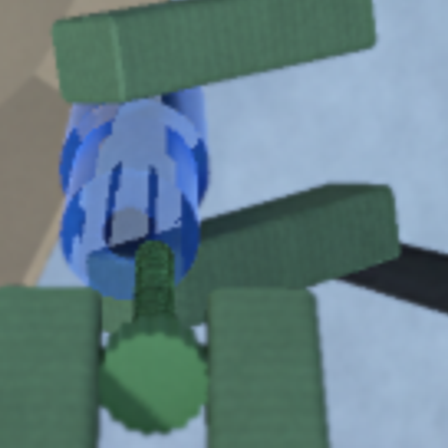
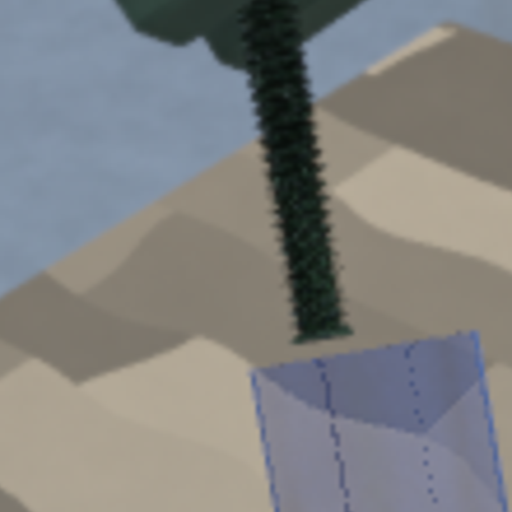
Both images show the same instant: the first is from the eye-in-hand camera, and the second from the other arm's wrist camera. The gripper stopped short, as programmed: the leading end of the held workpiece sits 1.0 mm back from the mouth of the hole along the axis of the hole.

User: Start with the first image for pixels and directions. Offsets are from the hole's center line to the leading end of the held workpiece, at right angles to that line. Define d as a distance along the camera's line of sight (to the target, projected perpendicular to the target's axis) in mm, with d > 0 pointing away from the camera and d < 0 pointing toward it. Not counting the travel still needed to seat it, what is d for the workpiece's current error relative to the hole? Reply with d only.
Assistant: 2
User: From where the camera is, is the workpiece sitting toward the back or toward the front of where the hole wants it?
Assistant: back
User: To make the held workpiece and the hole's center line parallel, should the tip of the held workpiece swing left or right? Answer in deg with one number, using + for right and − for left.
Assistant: 0
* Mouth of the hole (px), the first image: (129, 236)
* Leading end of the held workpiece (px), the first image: (154, 257)
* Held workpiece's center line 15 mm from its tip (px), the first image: (154, 315)
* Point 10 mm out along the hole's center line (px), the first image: (126, 273)
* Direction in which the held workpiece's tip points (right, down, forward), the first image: [0.00, -0.34, 0.94]
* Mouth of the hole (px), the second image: (363, 350)
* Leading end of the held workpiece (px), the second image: (322, 340)
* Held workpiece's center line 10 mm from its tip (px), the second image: (295, 175)
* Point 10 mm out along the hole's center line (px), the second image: (335, 188)
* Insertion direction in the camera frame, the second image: [0.17, 0.98, 0.04]
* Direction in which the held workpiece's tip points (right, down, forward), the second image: [0.16, 0.99, 0.05]
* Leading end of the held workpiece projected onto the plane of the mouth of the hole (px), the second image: (325, 356)
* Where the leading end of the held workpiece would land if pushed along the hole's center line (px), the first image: (154, 253)
